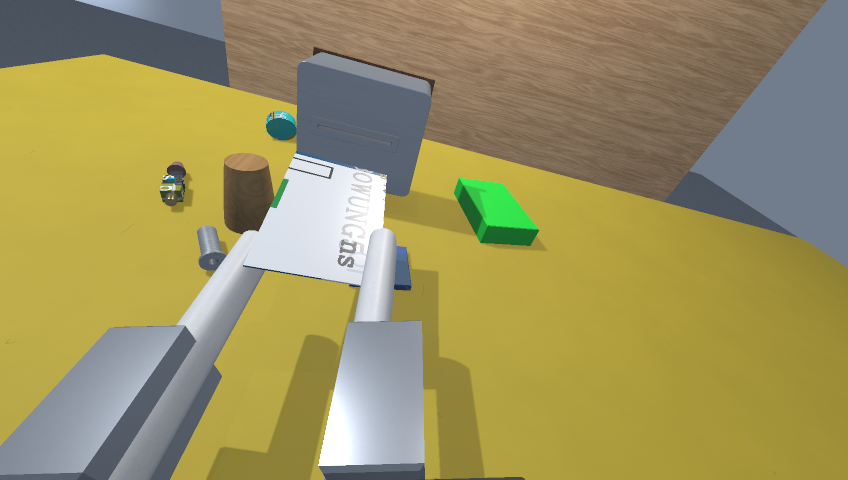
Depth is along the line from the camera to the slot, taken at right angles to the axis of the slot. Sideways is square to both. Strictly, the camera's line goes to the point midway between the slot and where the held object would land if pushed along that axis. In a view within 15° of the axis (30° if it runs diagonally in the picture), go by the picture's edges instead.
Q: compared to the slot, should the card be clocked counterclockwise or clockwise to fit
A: counterclockwise
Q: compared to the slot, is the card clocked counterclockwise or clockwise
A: clockwise
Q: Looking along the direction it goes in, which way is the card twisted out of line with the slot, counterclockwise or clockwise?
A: It's twisted 5.7° clockwise out of line.
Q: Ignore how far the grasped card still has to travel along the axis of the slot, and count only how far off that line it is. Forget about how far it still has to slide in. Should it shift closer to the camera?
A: No
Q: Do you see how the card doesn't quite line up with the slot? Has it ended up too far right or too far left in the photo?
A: It's ended up too far right.
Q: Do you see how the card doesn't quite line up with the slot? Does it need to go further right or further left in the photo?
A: It needs to go further left.
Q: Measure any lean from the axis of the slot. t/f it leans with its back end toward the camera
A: false
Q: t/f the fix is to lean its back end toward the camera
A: true
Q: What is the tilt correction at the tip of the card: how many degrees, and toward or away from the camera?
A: 5.8° away from the camera
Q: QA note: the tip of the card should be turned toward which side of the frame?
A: Right
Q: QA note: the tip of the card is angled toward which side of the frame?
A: Left
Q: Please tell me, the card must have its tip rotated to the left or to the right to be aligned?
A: To the right.
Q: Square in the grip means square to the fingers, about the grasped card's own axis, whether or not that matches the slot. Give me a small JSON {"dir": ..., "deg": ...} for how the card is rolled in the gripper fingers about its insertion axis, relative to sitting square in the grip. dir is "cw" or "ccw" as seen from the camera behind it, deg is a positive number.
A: {"dir": "cw", "deg": 20.1}
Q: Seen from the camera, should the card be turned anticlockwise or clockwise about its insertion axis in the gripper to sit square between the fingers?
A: Anticlockwise
